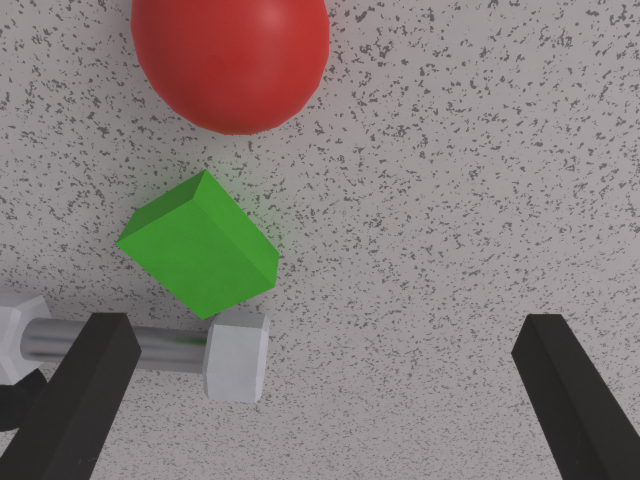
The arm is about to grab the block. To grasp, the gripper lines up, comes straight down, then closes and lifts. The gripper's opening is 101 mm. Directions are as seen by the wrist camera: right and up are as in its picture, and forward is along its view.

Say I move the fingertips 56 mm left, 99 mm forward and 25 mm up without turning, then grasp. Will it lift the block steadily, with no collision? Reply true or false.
true

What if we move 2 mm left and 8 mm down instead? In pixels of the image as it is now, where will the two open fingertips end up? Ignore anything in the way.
(125, 365) and (509, 367)

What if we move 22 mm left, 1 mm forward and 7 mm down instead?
(52, 359) and (433, 360)

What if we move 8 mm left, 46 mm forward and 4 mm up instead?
(166, 294) and (439, 295)

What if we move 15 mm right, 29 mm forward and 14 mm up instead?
(217, 271) and (524, 272)

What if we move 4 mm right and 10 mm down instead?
(148, 371) and (532, 373)

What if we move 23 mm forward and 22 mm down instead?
(165, 388) and (484, 390)

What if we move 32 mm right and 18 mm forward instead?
(264, 320) and (595, 321)
